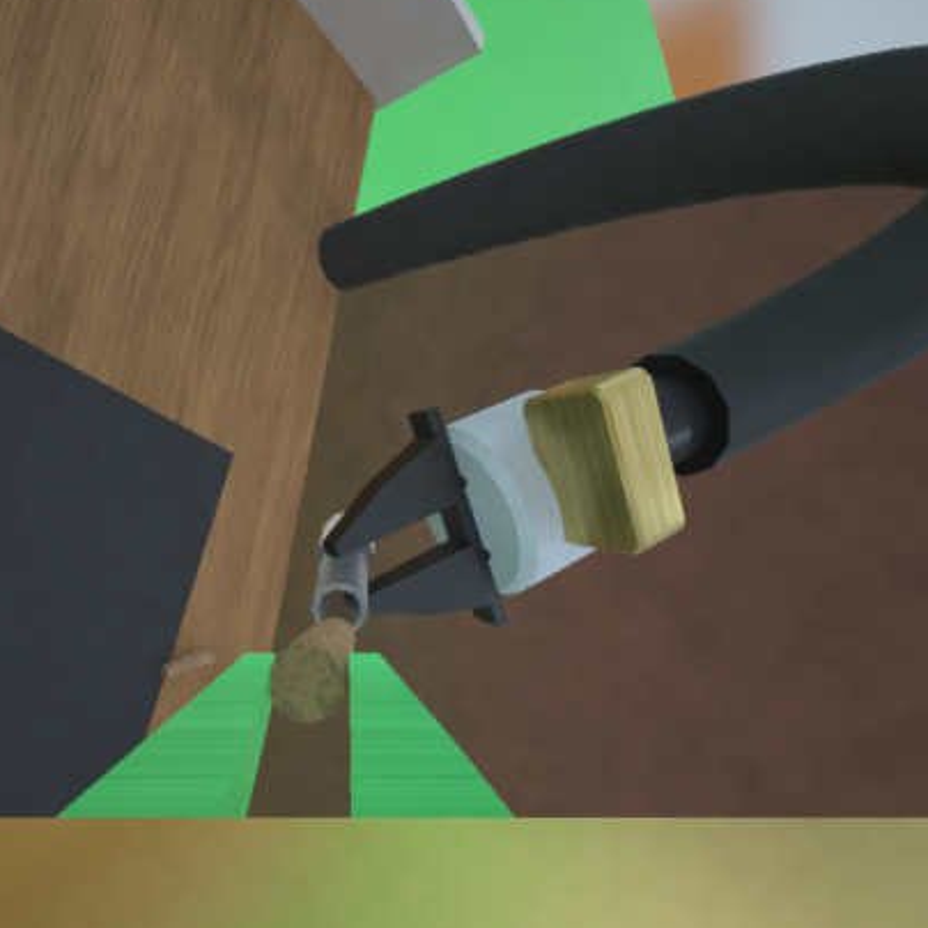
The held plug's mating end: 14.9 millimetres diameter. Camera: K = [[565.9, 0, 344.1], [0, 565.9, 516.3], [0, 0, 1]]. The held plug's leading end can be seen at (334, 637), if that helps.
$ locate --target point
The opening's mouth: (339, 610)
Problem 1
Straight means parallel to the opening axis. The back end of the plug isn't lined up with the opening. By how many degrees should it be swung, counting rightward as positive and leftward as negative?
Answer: +6°

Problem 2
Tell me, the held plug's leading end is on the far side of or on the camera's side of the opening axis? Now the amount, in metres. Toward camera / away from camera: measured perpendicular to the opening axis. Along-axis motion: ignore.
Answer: 0.0077 m to the camera's side

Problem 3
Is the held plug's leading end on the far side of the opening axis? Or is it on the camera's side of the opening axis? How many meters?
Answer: 0.0077 m to the camera's side

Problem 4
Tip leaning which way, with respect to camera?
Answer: Away from the camera.
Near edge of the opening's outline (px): (341, 589)
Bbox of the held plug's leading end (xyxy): [314, 617, 354, 657]
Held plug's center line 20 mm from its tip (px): (323, 654)
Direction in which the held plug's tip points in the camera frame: [0.11, 0.01, 0.99]
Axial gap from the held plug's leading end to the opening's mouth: 0.0377 m
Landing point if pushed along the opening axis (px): (340, 589)
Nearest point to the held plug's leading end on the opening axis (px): (333, 662)
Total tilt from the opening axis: 15°
